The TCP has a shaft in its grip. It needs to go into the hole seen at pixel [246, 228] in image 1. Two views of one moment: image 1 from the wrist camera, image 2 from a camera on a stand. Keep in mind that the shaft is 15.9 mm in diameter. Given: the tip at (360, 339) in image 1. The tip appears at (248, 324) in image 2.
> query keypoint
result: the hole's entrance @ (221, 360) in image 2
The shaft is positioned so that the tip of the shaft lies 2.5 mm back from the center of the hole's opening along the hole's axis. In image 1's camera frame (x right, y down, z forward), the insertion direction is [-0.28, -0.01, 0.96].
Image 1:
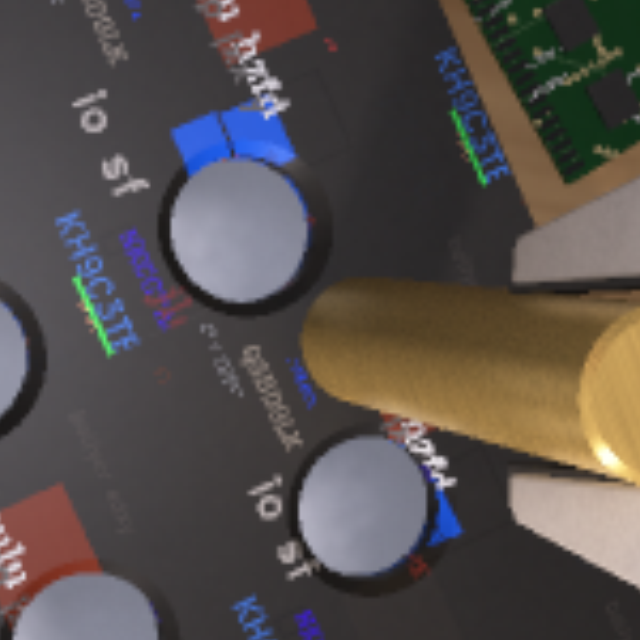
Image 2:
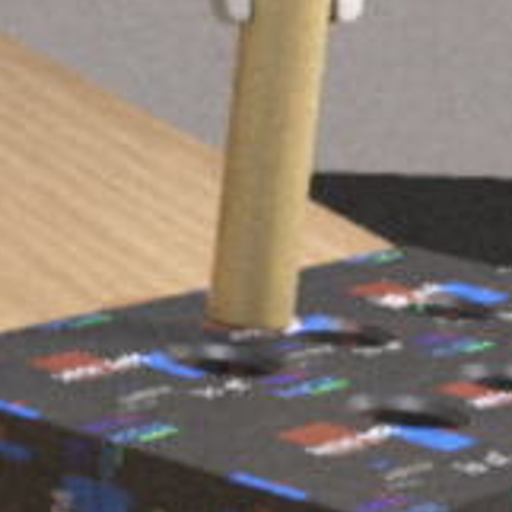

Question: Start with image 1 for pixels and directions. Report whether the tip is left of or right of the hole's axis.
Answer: Right
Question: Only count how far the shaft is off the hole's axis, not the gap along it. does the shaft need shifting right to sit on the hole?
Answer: no
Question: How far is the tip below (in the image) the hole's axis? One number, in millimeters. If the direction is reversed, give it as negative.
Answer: 13.8
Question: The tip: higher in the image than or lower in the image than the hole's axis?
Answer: Lower
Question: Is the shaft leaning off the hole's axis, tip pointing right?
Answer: No
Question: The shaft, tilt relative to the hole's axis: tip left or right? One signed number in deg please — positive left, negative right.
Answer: 5
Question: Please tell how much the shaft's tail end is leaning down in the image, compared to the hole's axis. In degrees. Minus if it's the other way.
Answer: 3
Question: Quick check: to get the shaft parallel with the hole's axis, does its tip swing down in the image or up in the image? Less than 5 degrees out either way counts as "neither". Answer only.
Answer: neither
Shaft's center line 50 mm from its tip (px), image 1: (513, 367)
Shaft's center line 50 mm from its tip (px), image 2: (280, 50)
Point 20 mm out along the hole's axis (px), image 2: (235, 250)
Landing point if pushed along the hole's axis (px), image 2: (246, 338)
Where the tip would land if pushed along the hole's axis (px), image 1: (355, 339)
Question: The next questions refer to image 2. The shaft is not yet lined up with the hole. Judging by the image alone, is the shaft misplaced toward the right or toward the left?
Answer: Toward the right
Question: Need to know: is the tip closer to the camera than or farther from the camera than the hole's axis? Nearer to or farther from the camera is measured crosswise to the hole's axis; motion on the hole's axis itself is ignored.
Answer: Farther
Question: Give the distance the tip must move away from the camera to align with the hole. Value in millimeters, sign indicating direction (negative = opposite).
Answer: -19.2
